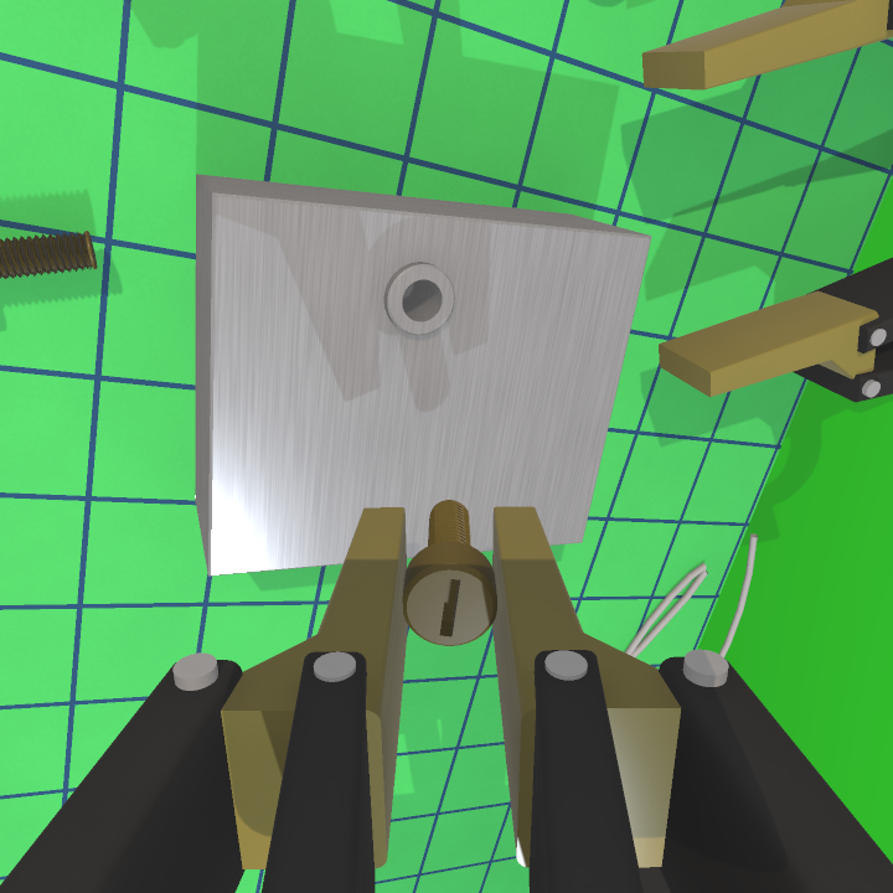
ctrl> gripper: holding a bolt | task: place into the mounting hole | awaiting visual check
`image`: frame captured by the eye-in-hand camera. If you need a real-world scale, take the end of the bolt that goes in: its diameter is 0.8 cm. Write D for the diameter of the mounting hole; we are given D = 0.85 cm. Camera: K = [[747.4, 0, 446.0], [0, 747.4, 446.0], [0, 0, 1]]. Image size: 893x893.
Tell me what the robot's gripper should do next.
Tilt the bolt's tail end 21° right and 5° down in the image, pivoting on its tip. Shift the bolt 0.2 cm right and 3.8 cm up in the image. Then slide it straight in.
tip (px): (449, 517)
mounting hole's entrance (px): (422, 301)
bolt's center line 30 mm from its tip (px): (449, 598)
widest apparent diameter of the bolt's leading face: 39 px
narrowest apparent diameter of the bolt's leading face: 35 px
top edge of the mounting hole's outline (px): (422, 279)
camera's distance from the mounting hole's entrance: 15.1 cm
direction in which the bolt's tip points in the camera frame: [0.00, -0.35, 0.94]
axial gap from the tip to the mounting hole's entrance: 2.0 cm
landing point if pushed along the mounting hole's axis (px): (416, 474)
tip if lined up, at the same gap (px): (459, 326)
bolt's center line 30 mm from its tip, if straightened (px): (516, 604)
